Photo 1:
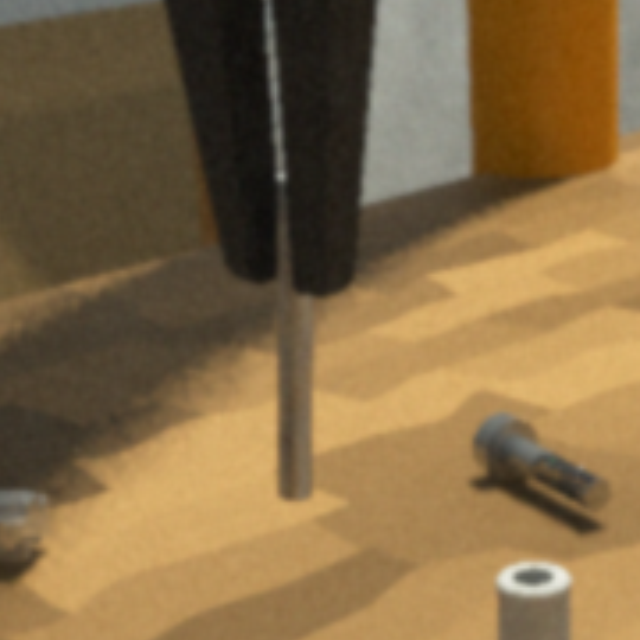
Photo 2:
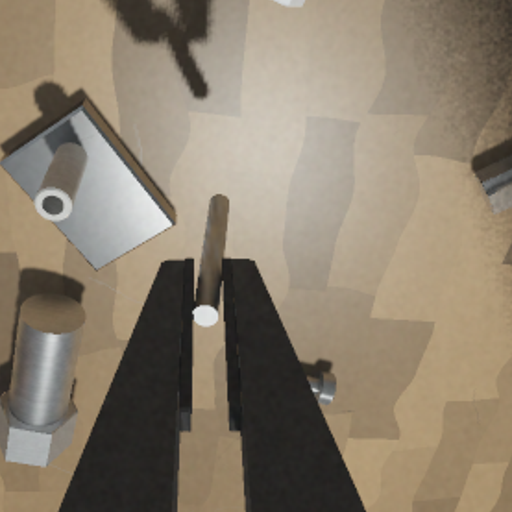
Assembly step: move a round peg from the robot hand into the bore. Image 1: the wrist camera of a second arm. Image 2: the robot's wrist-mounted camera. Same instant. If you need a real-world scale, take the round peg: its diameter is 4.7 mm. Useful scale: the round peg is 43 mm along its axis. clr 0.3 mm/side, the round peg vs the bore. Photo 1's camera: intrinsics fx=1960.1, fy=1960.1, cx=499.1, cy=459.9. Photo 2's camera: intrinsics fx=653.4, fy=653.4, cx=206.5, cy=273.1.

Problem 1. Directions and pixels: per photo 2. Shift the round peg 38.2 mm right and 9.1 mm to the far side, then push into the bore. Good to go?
Not yet. That move goes the wrong way. Tilt the round peg's back end 5° right, pivoting on its tip. Shift the round peg 38.2 mm left and 9.1 mm to the far side. Then push it straight in.
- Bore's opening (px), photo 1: (533,577)
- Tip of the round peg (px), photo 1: (294,493)
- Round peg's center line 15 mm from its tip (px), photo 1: (295,388)
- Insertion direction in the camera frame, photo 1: [0.02, 0.93, 0.37]
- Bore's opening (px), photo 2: (53,205)
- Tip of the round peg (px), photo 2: (219,203)
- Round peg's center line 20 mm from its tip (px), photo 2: (213,248)
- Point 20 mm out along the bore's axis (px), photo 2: (35,250)
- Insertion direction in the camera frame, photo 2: [-0.01, -0.56, 0.83]
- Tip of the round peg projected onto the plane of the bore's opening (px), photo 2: (219,200)
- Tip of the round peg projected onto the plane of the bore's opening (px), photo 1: (295,502)

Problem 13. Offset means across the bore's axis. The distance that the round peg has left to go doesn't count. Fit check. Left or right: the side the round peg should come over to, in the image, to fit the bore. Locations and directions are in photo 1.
Right
